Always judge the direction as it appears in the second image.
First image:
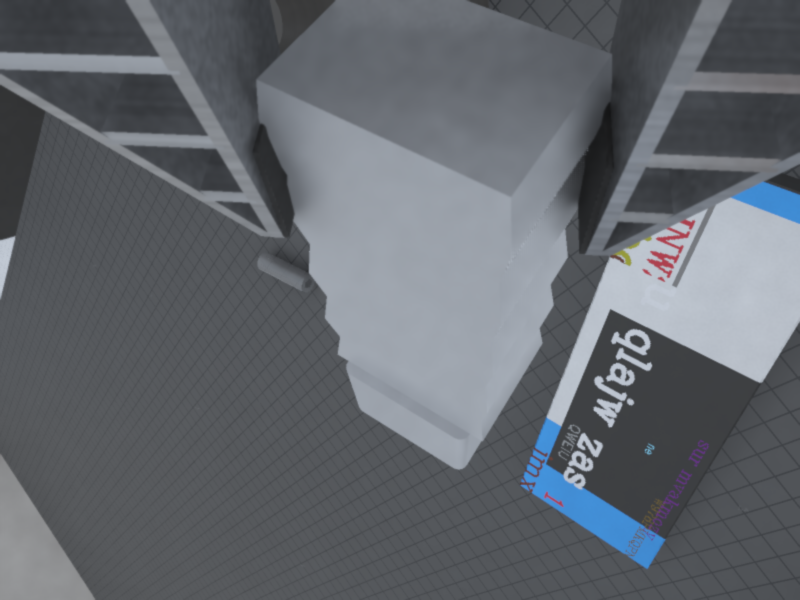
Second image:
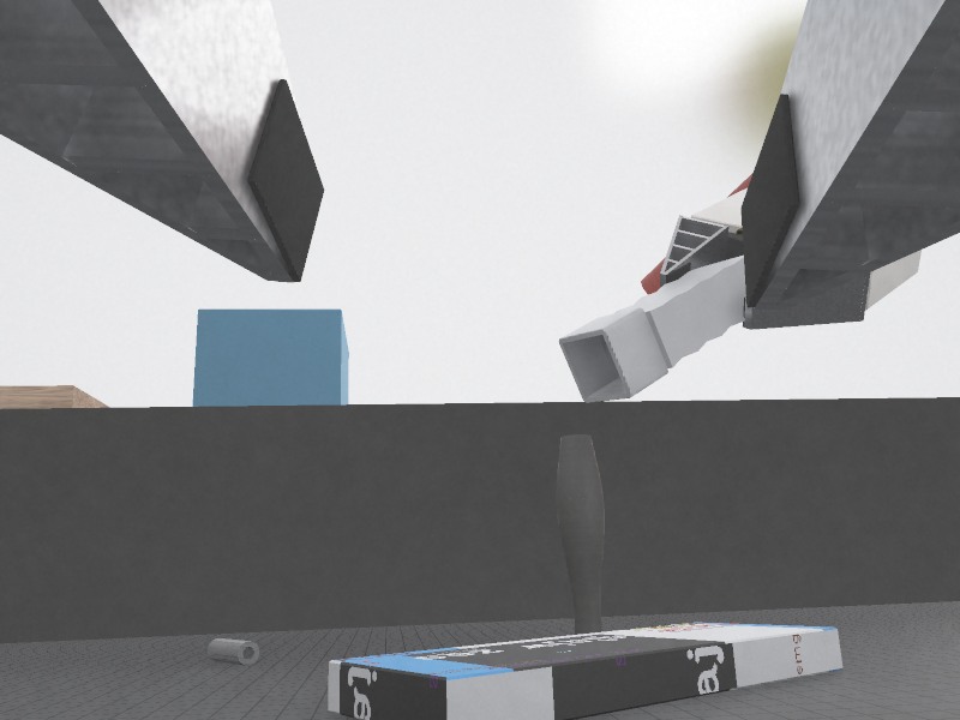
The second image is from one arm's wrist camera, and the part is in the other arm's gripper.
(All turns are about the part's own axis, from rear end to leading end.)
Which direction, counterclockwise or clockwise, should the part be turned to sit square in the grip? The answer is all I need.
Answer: Clockwise
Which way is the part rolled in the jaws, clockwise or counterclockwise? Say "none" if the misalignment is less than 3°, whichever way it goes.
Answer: Counterclockwise
